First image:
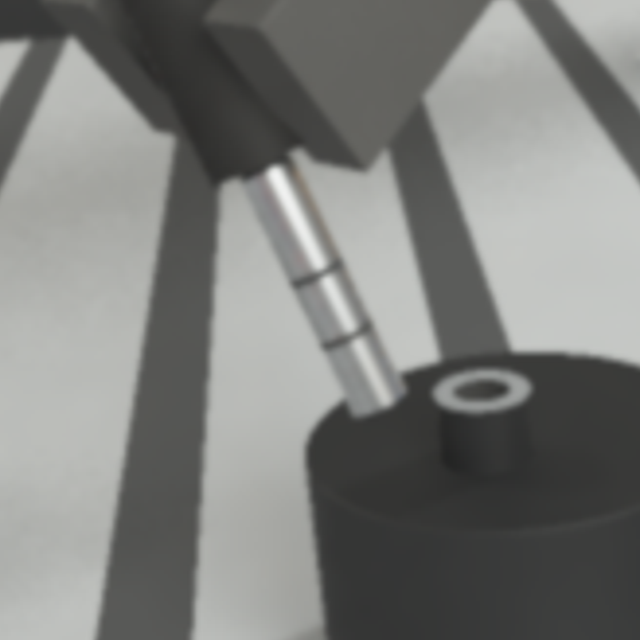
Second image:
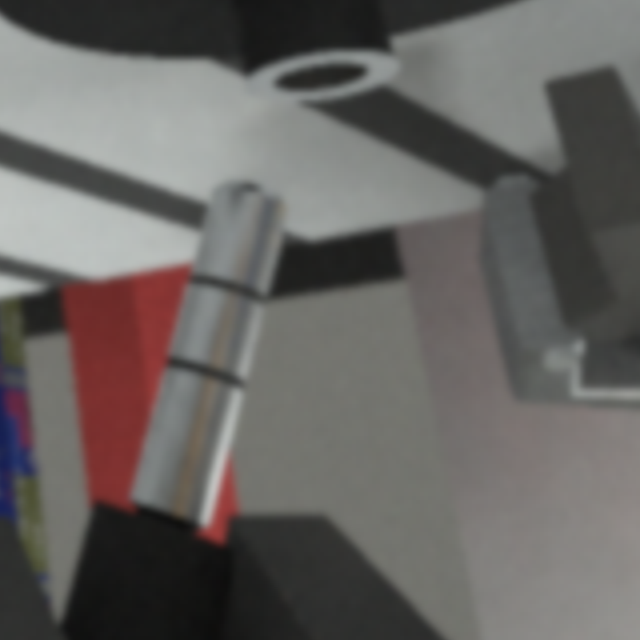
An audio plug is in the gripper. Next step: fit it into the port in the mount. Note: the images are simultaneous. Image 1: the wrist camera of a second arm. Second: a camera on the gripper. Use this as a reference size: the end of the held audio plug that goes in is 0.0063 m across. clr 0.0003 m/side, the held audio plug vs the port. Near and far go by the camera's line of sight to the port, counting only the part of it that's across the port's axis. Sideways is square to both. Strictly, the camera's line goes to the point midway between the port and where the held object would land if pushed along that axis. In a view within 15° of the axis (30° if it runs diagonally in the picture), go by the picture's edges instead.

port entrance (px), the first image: (481, 390)
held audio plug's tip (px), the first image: (383, 409)
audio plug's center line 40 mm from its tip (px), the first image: (219, 74)
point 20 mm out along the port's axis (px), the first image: (470, 229)
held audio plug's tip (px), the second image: (252, 189)
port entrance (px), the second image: (320, 77)
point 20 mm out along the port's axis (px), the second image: (370, 331)
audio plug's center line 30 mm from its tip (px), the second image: (165, 524)
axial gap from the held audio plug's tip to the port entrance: 4.4 mm
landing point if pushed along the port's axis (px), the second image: (244, 142)
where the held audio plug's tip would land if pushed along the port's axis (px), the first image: (386, 445)
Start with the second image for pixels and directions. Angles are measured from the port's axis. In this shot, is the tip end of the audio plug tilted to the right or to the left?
It's tilted to the right.
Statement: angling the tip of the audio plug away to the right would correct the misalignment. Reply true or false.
false
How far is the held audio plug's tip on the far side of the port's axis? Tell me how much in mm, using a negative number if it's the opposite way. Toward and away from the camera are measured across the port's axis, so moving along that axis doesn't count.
15.7
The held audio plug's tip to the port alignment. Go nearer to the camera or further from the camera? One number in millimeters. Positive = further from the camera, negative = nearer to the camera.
-15.7
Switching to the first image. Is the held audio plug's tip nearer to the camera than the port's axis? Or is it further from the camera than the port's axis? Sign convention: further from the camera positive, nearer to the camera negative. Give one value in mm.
-12.7
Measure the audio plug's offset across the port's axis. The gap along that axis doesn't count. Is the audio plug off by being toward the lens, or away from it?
Toward the lens, 12.7 mm.
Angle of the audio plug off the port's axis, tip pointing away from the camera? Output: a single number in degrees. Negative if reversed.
-9
